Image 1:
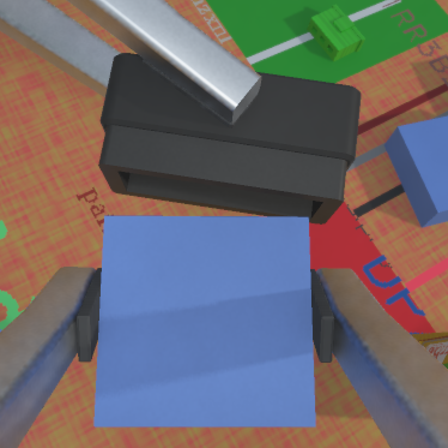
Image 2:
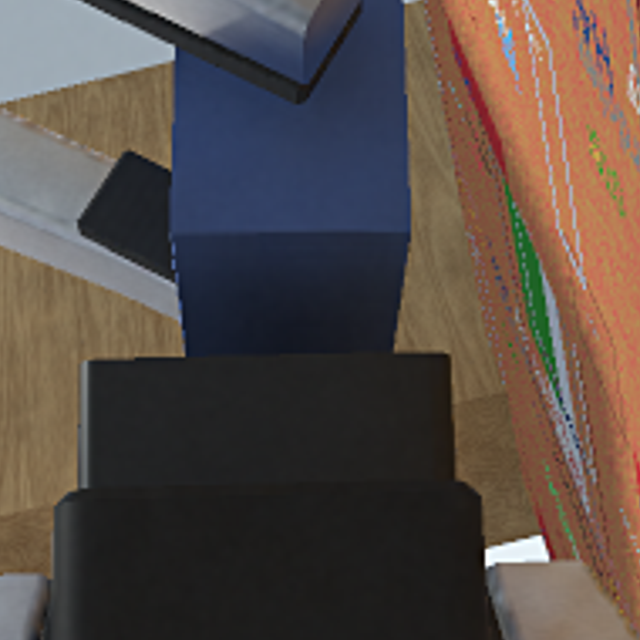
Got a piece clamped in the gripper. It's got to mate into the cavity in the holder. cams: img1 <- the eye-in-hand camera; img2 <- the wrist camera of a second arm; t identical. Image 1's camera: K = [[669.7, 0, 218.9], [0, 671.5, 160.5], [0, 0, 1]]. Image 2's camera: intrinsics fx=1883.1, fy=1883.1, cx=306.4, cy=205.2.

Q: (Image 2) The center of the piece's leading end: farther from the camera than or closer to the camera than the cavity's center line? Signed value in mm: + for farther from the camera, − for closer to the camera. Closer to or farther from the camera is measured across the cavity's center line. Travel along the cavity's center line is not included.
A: -1.8
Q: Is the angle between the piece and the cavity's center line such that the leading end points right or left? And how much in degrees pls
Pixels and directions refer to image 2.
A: 1° left
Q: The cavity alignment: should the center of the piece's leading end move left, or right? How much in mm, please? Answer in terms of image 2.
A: 1.9 mm left
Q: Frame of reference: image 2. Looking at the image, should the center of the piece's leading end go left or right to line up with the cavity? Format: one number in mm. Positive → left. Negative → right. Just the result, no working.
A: 1.9
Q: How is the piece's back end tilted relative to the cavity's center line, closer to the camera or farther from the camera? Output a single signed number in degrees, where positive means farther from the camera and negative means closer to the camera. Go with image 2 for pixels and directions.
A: 8
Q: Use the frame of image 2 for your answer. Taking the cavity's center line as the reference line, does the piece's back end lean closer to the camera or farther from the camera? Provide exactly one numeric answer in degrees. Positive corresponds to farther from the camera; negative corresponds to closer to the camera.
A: 8
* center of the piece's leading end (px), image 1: (206, 223)
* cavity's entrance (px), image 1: (219, 196)
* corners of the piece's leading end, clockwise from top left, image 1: (104, 215), (308, 216), (298, 230), (114, 229)
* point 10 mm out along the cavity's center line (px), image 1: (212, 242)
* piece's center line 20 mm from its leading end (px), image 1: (205, 319)
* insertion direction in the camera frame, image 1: [0.15, -0.94, 0.29]
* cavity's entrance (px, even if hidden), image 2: (266, 428)
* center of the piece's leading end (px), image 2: (289, 348)
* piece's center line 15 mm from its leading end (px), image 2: (288, 172)
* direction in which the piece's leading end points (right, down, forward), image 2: [0.01, 0.90, -0.44]
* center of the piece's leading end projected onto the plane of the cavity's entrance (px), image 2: (291, 423)
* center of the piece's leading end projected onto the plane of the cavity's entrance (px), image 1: (210, 197)
